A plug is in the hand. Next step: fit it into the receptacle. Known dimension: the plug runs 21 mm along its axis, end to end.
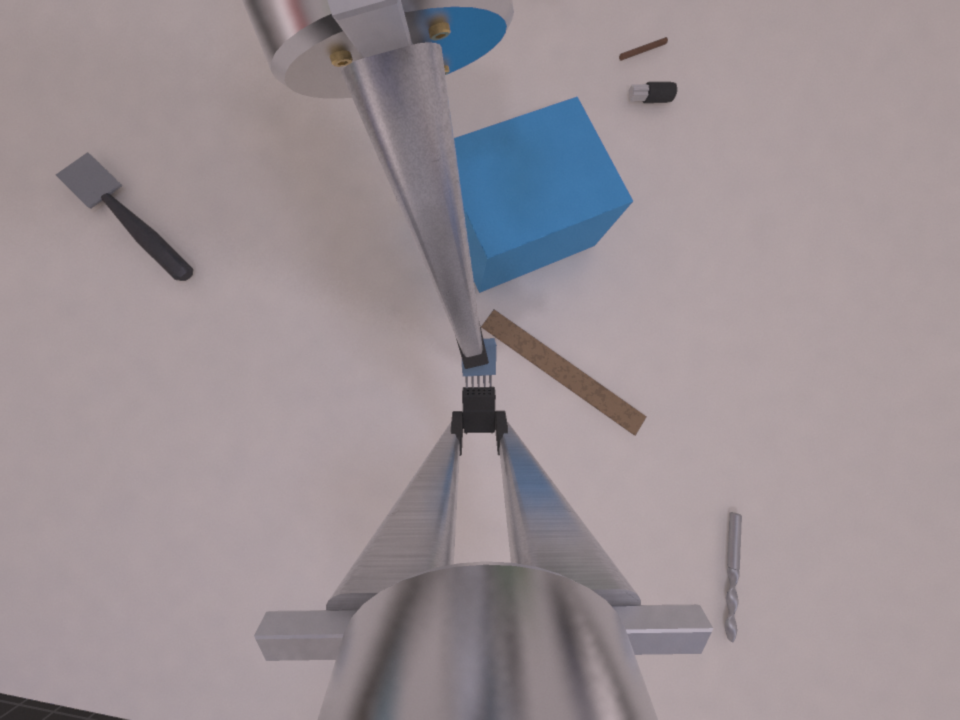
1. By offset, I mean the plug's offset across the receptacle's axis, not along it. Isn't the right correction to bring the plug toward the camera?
No
